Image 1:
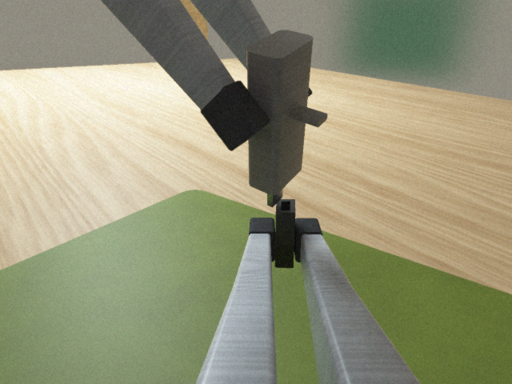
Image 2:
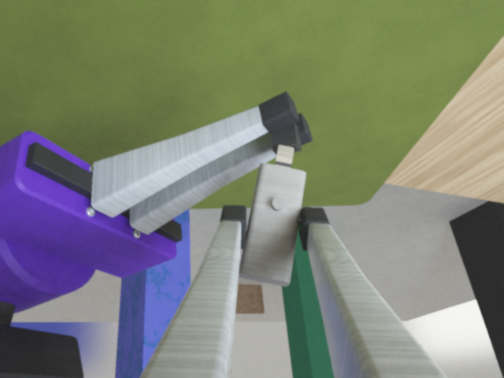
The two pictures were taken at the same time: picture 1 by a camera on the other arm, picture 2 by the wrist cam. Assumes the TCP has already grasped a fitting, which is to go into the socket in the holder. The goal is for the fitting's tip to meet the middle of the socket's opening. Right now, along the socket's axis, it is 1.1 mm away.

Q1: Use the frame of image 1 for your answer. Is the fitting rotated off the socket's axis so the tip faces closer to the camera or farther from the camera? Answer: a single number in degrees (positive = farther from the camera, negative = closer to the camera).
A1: 17
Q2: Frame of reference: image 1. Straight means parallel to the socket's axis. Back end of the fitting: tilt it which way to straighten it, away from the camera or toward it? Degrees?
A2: Away from the camera, 17°
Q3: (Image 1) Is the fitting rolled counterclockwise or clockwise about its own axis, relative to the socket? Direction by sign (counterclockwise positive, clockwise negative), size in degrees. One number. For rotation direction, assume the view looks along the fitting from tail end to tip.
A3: -30
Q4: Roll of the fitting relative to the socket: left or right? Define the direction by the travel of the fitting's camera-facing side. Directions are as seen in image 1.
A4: left
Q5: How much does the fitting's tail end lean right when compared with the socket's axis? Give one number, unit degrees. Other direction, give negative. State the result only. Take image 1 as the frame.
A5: 1
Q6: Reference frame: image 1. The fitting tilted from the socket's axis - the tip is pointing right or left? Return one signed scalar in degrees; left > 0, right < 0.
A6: 1
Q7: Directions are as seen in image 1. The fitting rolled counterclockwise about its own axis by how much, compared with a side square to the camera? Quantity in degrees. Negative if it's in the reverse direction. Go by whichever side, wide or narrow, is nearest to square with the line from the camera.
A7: -31
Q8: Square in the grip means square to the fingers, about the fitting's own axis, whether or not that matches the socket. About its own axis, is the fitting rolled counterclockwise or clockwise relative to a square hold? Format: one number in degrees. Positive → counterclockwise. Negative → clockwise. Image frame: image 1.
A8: -4
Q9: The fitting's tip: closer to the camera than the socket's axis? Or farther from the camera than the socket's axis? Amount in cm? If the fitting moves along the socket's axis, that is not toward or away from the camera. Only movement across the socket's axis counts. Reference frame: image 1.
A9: farther, 0.09 cm
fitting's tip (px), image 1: (274, 201)
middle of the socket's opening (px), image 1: (285, 205)
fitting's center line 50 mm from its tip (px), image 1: (279, 74)
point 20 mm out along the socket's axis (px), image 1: (287, 154)
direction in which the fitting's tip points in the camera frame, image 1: [0.00, 0.76, 0.65]
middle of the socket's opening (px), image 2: (287, 150)
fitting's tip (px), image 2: (286, 147)
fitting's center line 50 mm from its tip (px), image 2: (267, 256)
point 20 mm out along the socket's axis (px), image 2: (292, 188)
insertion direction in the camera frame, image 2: [-0.08, -0.86, 0.50]
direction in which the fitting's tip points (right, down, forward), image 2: [0.18, -0.91, 0.37]
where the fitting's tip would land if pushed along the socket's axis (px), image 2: (285, 145)
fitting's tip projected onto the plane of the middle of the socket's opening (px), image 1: (274, 204)
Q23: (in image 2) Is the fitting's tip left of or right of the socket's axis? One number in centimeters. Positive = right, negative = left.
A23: -0.03
